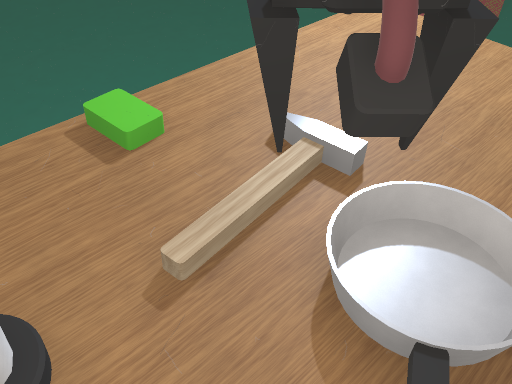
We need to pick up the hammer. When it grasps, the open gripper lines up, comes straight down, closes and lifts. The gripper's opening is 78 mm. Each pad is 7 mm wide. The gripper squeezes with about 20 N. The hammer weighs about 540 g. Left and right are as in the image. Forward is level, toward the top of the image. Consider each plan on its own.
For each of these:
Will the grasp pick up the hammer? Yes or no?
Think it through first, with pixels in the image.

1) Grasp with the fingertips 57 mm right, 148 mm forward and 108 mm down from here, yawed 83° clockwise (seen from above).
Open fingertips: (348, 128) and (376, 173)
Their height above the table: 16 mm
Way in: clear.
The fingers overlap it by 11 mm from their tips.
They meet a corner or a slope.
That's too steep for friction to hold.
Answer: No

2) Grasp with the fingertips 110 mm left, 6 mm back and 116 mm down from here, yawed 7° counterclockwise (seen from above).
Open fingertips: (128, 274) and (229, 261)
Their height above the table: 9 mm
Way in: clear.
The fingers overlap it by 12 mm from their tips.
They meet a corner or a slope.
That's too steep for friction to hold.
Answer: No
